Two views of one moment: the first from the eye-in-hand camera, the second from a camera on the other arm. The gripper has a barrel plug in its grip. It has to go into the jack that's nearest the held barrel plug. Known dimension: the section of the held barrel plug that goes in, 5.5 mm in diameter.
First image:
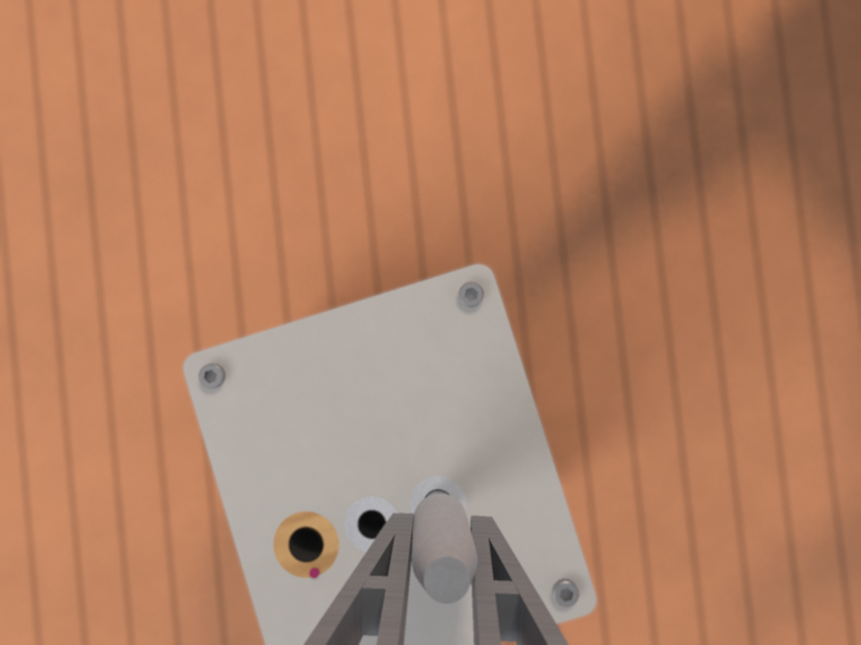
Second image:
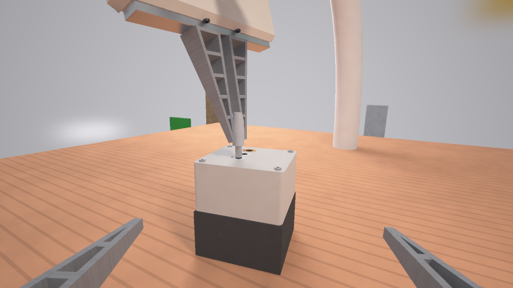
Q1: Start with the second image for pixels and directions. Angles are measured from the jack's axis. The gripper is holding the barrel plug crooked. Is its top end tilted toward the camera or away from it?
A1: toward
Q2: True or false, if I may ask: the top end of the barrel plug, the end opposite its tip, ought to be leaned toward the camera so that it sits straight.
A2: False
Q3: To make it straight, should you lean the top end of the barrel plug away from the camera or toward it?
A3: away
